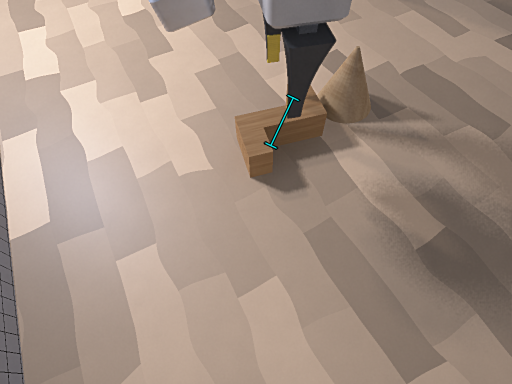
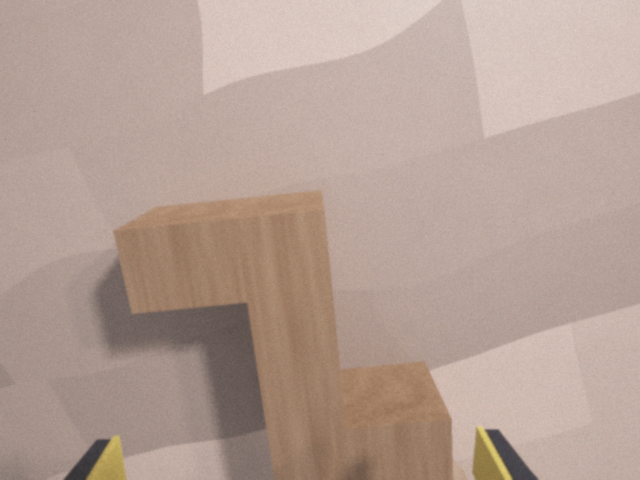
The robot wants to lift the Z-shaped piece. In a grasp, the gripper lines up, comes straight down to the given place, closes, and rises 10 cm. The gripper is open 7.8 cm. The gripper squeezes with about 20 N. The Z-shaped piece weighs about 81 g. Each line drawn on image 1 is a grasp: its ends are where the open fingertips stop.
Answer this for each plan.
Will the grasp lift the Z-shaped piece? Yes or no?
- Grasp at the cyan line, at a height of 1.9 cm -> No
